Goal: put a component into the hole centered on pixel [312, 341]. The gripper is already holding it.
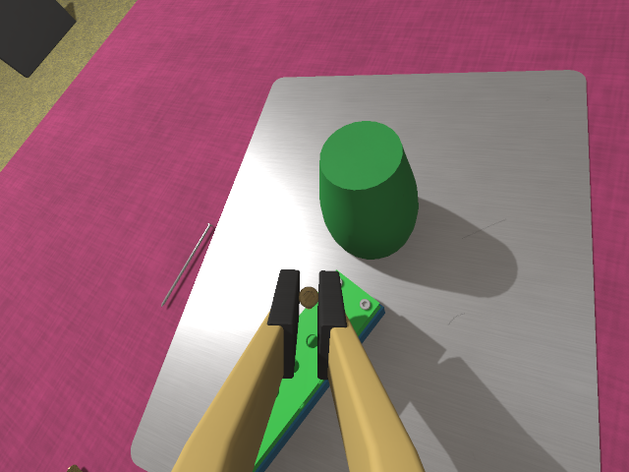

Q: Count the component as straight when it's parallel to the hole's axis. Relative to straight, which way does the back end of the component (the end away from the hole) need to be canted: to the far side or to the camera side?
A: Far side
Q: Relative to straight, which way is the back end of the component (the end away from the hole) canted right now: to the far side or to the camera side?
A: Camera side
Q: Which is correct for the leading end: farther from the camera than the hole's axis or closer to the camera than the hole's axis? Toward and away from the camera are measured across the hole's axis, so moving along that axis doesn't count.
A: farther
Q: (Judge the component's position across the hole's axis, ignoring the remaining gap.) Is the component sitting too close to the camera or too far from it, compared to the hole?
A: Too far
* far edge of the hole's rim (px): (306, 339)
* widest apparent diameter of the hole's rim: 13 px
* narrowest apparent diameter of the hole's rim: 12 px
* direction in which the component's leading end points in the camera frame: [-0.02, 0.35, 0.94]
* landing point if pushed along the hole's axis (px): (312, 305)
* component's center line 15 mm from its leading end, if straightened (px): (300, 299)
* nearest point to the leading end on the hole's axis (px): (309, 341)
